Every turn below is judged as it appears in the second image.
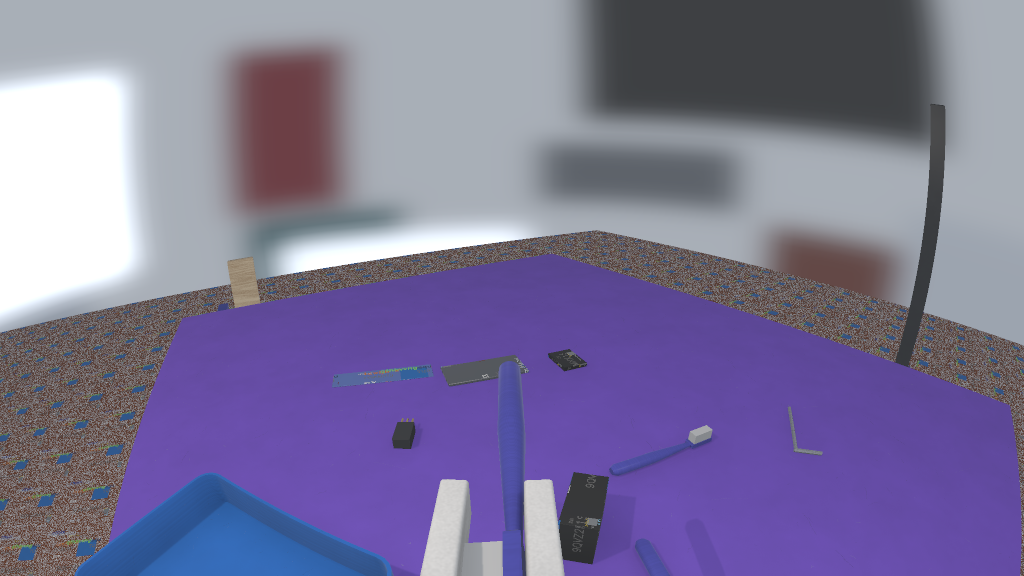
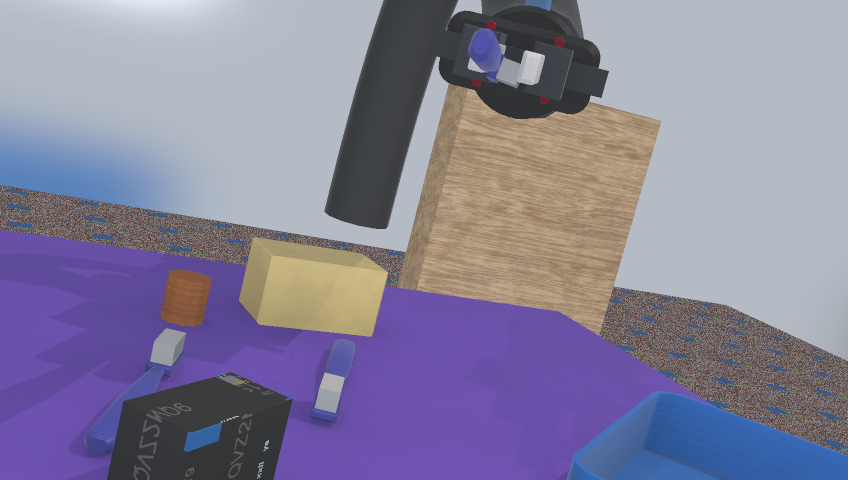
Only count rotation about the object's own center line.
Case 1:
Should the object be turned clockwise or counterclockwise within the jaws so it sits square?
counterclockwise
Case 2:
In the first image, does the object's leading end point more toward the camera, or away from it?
away
